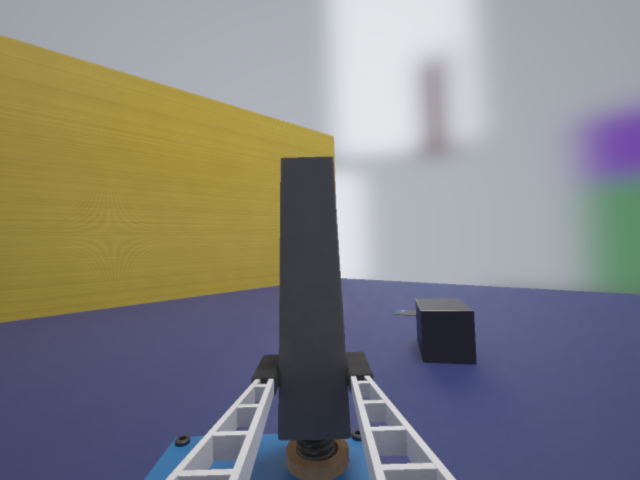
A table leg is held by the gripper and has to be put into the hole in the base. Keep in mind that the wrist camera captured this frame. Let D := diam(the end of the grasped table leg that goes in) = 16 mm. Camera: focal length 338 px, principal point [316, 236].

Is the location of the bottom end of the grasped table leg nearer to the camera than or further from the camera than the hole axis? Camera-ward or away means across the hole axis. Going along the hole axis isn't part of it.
Nearer
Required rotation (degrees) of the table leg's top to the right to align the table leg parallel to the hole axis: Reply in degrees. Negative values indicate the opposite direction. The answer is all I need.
0
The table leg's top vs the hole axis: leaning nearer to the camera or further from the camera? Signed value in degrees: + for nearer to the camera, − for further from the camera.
0
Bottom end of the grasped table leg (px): [315, 449]
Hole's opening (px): [317, 447]
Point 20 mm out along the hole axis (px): [315, 398]
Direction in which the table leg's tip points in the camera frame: [0.03, 1.00, -0.03]
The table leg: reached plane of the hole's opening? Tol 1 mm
Yes
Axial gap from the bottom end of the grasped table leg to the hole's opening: 0.0002 m
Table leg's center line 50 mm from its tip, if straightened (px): [311, 325]
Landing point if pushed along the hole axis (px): [315, 449]
